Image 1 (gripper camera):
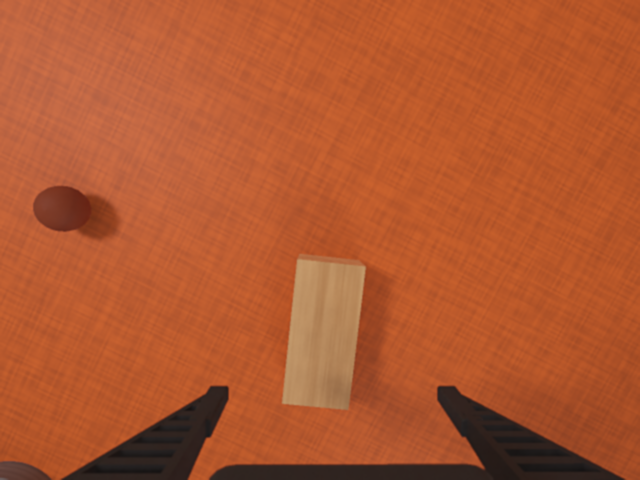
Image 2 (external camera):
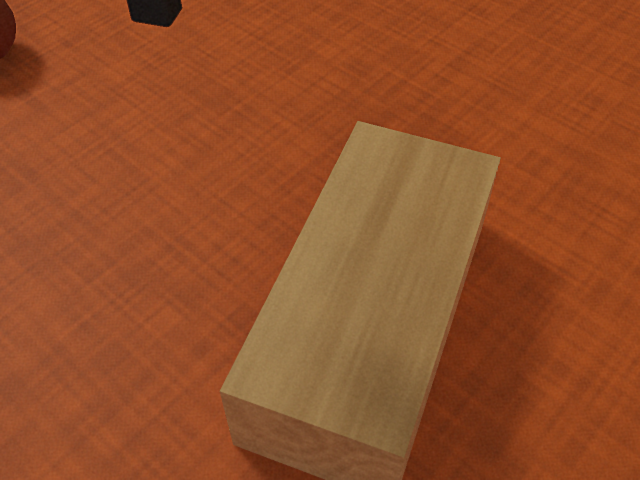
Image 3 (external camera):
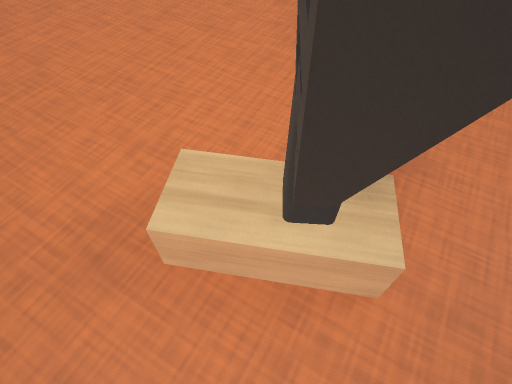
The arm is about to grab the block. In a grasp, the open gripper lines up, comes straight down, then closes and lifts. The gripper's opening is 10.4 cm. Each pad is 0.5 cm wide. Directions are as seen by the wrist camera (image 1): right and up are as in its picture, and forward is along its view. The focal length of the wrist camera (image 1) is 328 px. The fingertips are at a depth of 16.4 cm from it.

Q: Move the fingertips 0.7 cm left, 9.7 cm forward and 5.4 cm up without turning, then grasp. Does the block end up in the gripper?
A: Yes.

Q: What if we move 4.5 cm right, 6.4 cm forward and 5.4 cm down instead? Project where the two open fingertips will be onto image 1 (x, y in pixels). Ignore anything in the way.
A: (319, 428) and (467, 428)

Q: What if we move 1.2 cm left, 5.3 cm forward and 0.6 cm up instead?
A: (233, 346) and (390, 346)

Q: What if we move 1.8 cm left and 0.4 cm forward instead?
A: (195, 389) and (398, 389)
